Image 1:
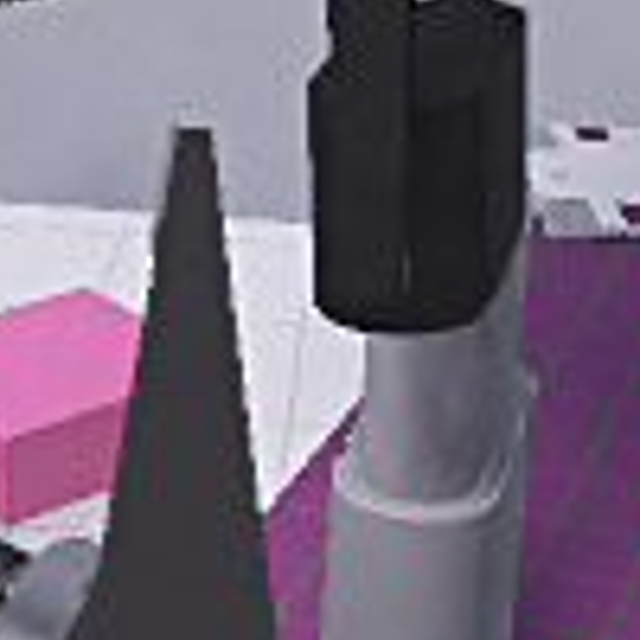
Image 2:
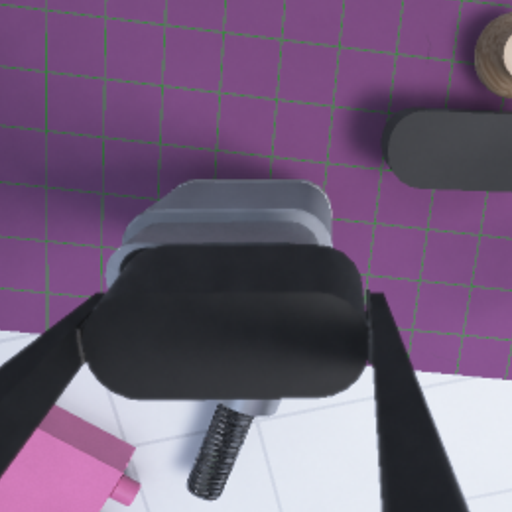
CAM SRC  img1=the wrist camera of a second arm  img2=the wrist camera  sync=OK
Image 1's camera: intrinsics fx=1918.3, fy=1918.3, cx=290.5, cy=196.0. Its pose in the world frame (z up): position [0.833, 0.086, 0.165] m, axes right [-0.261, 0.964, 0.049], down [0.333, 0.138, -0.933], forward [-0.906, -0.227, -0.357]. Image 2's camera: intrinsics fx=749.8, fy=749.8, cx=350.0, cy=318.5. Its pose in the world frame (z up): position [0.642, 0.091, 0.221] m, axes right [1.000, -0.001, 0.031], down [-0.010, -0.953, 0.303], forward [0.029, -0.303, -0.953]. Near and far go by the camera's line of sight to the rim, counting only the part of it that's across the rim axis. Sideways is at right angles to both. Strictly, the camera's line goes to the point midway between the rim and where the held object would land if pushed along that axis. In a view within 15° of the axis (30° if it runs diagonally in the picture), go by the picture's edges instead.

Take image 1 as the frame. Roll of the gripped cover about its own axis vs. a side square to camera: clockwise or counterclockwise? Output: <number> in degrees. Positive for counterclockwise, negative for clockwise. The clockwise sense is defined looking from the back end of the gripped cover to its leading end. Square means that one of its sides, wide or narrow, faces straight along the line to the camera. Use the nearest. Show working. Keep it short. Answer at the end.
Across its leading end, its midline runs from (347, 252) to (509, 261)
Square to the camera, that would run from (345, 258) to (510, 255)
So it's rolled about 12° clockwise
Answer: -12
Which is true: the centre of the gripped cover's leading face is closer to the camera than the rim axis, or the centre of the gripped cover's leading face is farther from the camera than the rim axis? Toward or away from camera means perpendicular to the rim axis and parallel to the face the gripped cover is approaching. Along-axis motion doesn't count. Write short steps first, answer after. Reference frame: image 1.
Image 1: leading end at (427, 256), rim at (454, 257)
Image 2: leading end at (243, 292), rim at (212, 278)
Let g be the gap along the axis, d the offset away from image 1's camera, and s the offset to the right in image 1
s ≈ -3.2 mm
In image 1 it looks -0.2 mm out along the axis: 0.92 g + 0.38 d = -0.2
In image 2 it looks 6.4 mm across the axis (right is positive): -0.76 d - 0.65 s = 6.4
Solving: g = 2.1 mm, d = -5.7 mm
Answer: Closer
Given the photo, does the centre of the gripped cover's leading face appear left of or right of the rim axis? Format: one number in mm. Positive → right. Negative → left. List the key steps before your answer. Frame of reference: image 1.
Leading end at (427, 256), rim at (454, 257)
Gap along the axis ≈ 2.2 mm
Pushed straight on, it lands at (426, 273)
Its miss has a component of 26.6 px left
Scale that way ≈ 8.33 px/mm
Offset = 26.6 / 8.33 = 3.2 mm
Answer: -3.2
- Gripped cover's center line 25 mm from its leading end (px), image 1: (423, 53)
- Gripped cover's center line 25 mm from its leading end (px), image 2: (227, 346)
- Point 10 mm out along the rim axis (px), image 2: (205, 292)
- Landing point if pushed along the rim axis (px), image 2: (244, 289)
